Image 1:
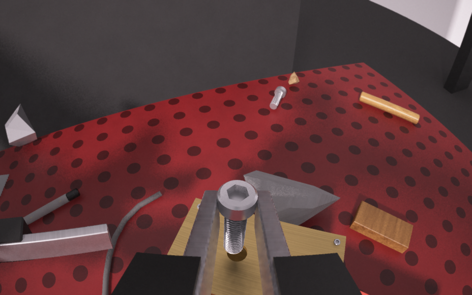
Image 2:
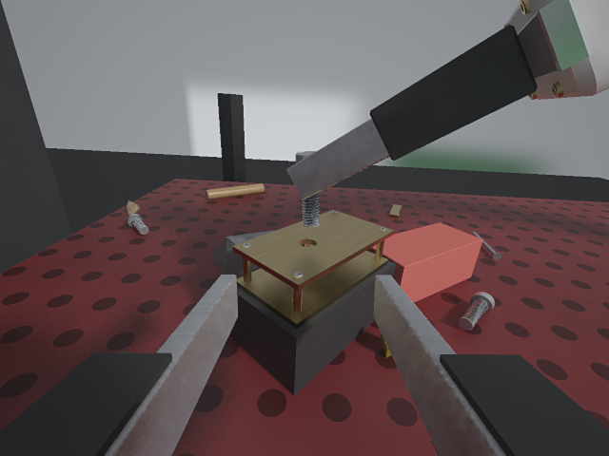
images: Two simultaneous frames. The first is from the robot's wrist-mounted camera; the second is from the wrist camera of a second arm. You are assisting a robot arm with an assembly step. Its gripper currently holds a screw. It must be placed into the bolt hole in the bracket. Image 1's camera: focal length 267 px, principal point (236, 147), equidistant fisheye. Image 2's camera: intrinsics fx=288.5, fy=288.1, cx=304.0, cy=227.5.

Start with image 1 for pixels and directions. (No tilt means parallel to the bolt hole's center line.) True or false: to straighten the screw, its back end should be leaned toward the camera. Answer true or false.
true

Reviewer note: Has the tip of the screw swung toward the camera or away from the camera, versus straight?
The tip has swung 5° toward the camera.

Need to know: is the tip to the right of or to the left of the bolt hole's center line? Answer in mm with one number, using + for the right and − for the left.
-1.9

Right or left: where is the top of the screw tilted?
right

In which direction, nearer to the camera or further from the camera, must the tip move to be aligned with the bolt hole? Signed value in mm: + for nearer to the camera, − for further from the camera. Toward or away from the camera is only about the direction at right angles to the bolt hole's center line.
-2.2

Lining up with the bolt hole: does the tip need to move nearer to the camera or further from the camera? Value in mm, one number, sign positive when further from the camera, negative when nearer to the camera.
+2.2
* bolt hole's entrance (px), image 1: (237, 252)
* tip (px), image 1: (233, 245)
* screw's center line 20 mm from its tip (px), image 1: (235, 223)
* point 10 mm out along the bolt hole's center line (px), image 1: (237, 244)
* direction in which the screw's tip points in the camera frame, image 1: [-0.05, 0.77, 0.63]
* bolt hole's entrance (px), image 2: (307, 243)
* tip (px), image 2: (311, 224)
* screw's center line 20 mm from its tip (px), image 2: (310, 190)
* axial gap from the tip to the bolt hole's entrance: 13.3 mm
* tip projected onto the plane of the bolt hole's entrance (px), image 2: (309, 245)
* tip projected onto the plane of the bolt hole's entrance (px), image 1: (233, 255)
